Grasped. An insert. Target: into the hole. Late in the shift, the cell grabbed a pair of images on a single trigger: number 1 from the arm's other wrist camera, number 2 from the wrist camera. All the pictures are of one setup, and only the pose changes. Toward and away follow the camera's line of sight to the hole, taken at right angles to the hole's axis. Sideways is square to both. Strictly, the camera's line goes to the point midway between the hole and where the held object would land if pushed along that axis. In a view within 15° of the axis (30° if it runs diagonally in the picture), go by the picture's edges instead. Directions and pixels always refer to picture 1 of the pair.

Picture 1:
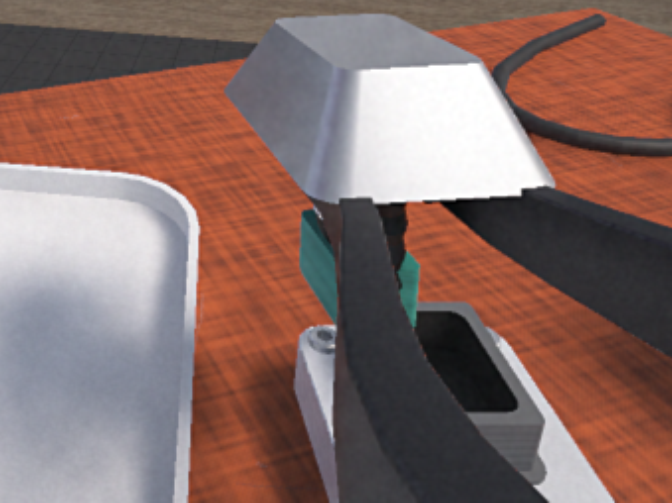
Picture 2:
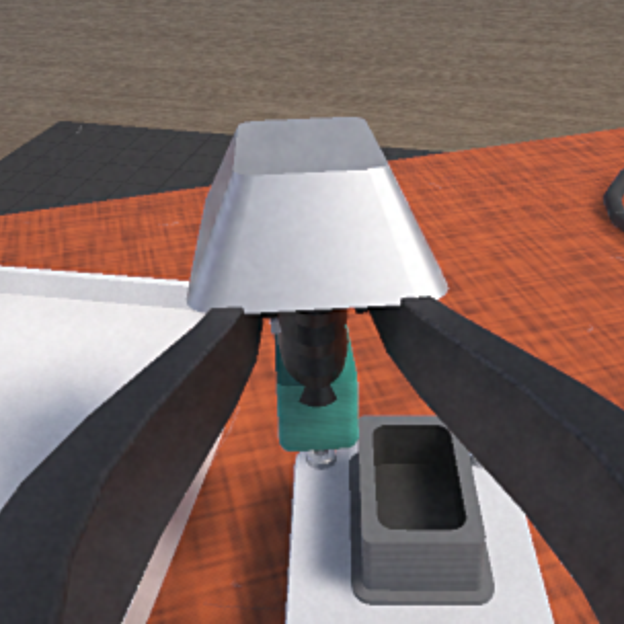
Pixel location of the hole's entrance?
x=449, y=357

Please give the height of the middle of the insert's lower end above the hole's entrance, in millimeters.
11.6

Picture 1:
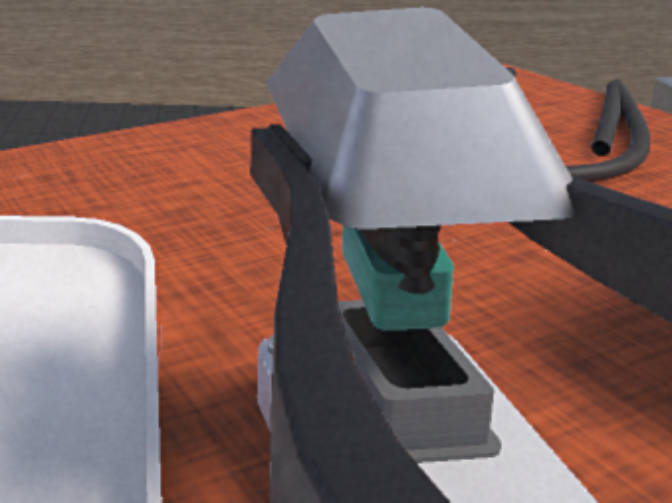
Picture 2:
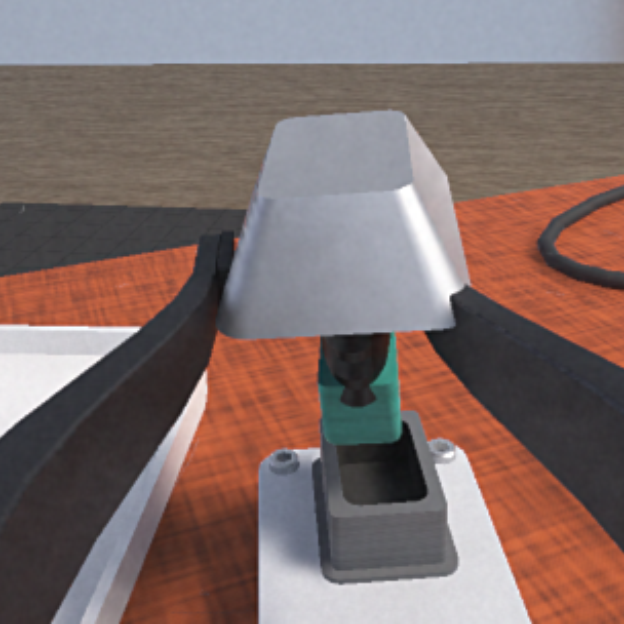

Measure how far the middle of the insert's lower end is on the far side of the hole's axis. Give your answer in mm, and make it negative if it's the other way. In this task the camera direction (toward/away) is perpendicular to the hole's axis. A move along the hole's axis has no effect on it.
-1.2

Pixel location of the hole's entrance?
x=401, y=343

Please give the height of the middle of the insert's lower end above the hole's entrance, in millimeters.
12.9

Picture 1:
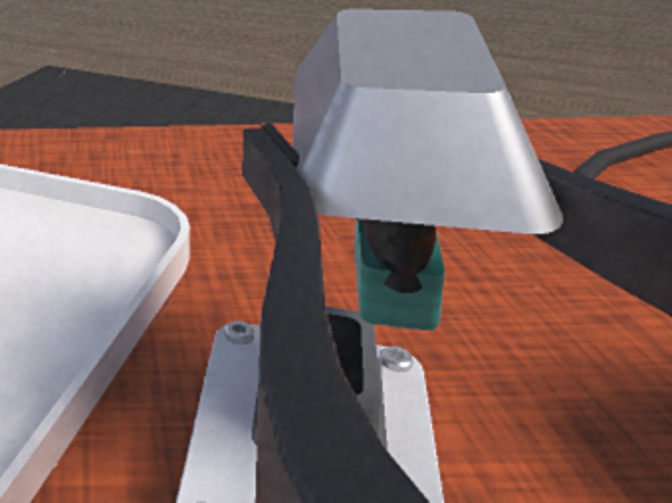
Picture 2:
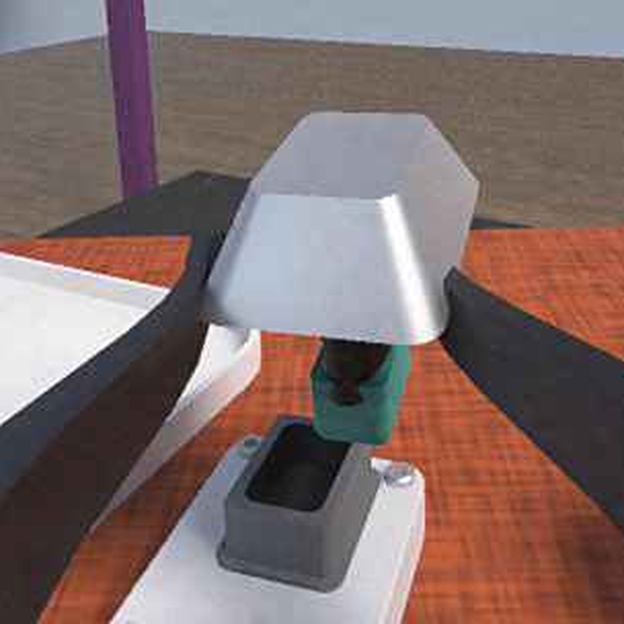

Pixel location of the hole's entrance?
x=321, y=348

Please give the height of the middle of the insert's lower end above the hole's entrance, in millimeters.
15.5

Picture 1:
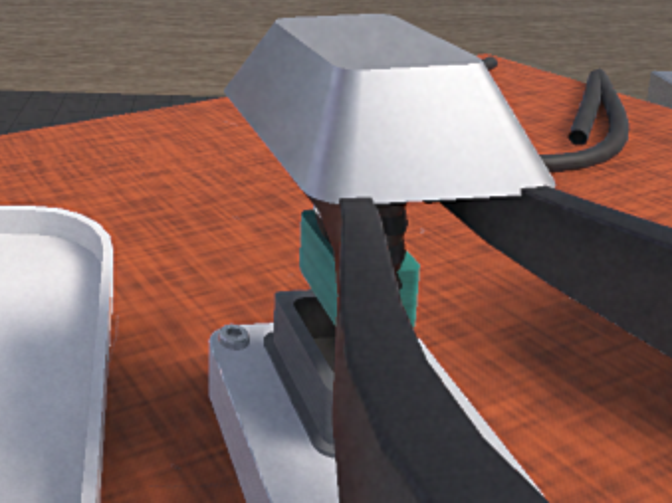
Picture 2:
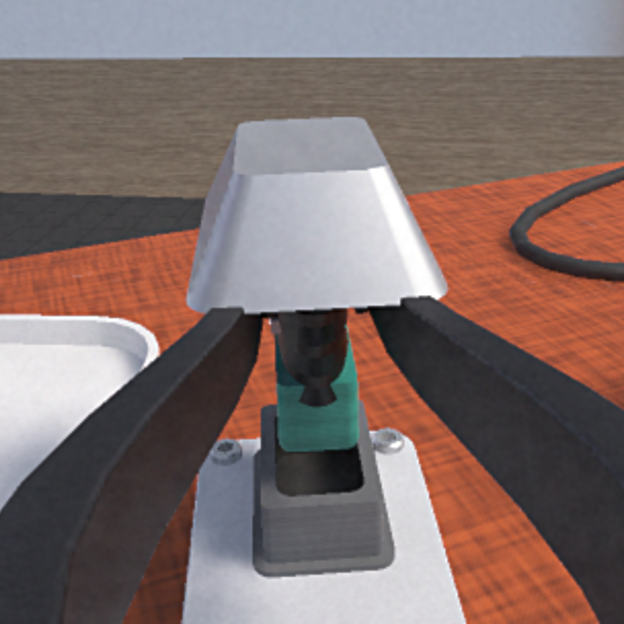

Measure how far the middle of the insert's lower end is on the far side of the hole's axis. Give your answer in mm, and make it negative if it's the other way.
0.0

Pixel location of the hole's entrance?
x=351, y=333

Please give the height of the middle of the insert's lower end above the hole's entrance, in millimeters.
7.7
